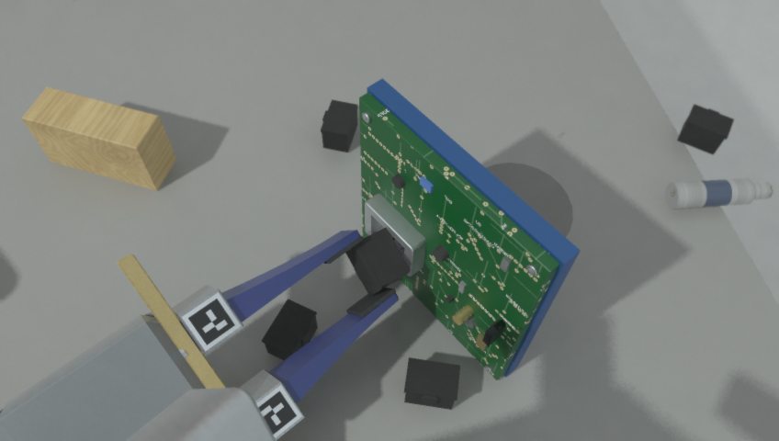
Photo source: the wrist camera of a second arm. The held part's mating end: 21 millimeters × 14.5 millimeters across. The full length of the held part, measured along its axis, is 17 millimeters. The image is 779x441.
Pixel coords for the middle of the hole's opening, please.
x=387, y=240
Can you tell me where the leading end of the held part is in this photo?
x=394, y=253
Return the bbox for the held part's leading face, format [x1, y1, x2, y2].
[378, 227, 411, 278]
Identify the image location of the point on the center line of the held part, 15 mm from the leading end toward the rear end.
x=364, y=268
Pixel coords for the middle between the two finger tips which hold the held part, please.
x=371, y=263
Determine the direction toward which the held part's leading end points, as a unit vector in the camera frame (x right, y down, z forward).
[0.84, -0.41, 0.35]
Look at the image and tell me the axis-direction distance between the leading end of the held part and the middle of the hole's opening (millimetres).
2 mm
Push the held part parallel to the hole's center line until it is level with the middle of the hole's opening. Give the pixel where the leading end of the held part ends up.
x=397, y=250
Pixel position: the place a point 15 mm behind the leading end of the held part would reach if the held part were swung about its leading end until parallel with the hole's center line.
x=367, y=273
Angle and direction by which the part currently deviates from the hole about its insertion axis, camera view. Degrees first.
19° clockwise
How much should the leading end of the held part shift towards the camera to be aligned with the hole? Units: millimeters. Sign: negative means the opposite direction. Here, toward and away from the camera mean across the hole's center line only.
-2
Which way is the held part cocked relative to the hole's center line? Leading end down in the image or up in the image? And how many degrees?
down, 9°
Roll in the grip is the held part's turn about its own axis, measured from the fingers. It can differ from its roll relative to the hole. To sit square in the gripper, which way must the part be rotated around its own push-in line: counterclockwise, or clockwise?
It must be rotated clockwise, by 18 degrees.
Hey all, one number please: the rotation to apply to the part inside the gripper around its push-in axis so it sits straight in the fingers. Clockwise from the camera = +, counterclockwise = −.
18°
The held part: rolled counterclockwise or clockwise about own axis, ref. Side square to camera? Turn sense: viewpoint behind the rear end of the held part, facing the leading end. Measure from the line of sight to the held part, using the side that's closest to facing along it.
counterclockwise
